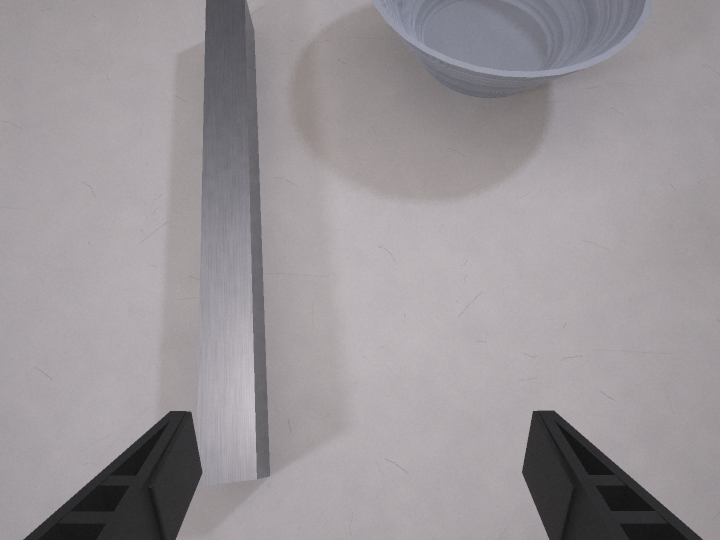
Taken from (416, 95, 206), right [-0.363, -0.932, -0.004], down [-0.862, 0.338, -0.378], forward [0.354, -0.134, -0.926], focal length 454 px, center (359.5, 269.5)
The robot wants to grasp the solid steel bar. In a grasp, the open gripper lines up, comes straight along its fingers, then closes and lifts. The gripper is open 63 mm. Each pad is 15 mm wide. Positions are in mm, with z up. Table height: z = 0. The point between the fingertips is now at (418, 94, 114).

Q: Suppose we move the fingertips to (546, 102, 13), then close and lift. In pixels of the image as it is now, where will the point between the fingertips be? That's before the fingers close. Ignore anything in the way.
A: (251, 197)

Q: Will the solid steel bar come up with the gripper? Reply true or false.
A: true

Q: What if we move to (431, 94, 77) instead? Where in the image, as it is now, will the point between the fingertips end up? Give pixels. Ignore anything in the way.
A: (345, 401)

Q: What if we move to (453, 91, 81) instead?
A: (327, 321)

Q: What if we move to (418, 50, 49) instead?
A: (483, 396)

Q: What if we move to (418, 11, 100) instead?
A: (678, 311)

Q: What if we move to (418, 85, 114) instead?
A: (404, 424)
